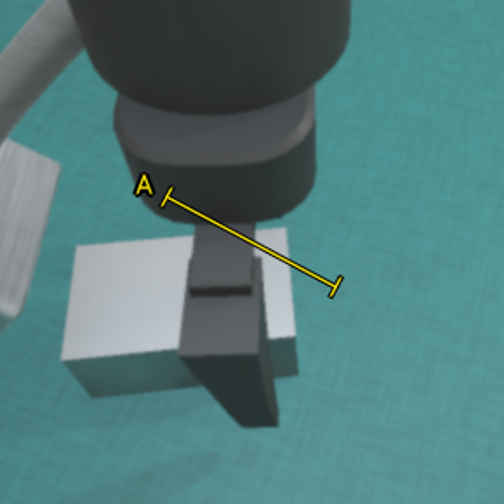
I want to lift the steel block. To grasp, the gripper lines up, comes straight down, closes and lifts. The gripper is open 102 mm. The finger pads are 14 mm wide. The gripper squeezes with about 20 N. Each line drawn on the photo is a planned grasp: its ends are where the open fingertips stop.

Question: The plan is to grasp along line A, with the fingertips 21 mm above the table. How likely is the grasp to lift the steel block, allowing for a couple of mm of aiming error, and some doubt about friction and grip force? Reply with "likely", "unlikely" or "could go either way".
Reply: unlikely
